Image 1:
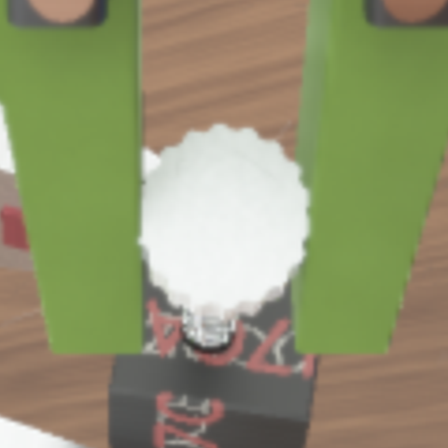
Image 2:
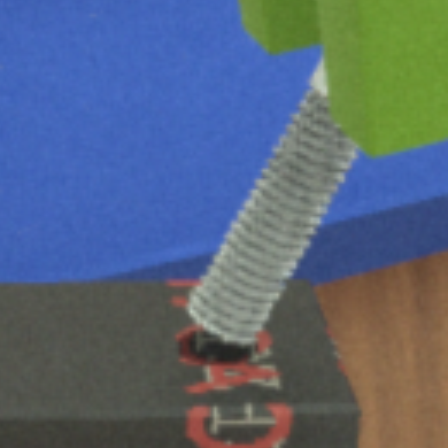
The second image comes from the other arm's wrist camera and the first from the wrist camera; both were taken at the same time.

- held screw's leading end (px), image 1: [209, 319]
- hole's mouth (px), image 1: [208, 330]
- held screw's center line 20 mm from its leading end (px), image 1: [216, 274]
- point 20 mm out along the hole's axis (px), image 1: [219, 197]
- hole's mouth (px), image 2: [216, 346]
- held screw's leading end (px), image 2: [219, 323]
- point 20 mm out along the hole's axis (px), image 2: [226, 102]
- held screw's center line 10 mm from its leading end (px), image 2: [281, 213]
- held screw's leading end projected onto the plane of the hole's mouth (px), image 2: [218, 346]
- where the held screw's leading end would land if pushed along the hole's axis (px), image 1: [208, 331]

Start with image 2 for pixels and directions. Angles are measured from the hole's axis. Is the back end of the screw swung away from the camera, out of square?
Yes

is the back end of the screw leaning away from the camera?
yes

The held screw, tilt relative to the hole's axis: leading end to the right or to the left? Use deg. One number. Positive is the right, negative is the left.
-26

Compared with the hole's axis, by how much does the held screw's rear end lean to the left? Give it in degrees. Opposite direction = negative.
-26
